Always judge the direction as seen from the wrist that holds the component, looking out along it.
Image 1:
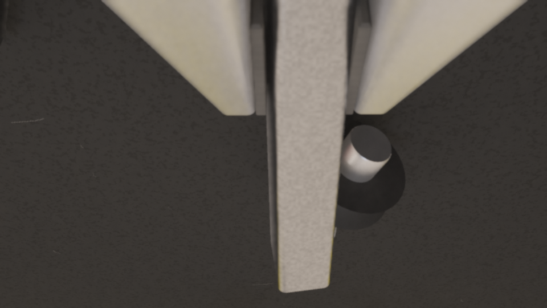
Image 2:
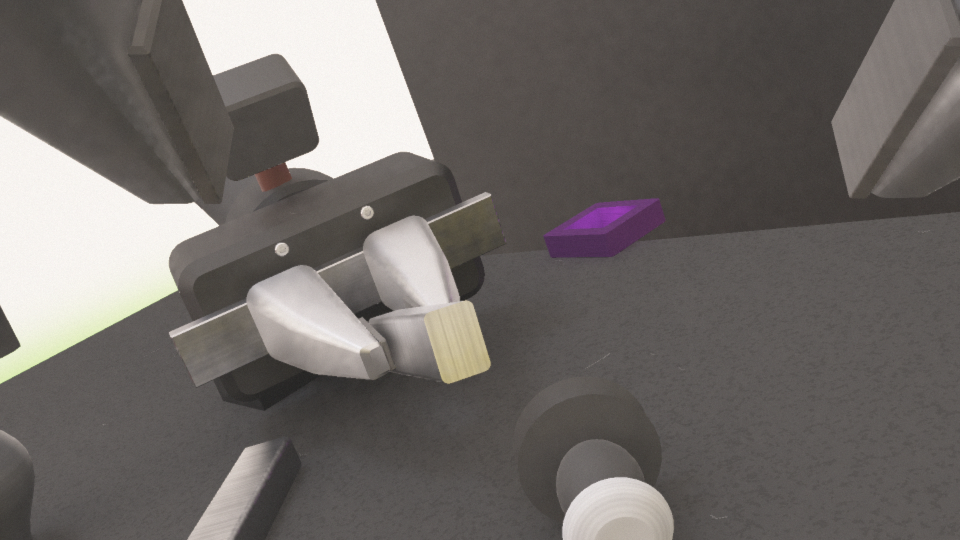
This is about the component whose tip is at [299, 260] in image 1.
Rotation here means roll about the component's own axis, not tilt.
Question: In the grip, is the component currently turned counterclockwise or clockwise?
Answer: counterclockwise
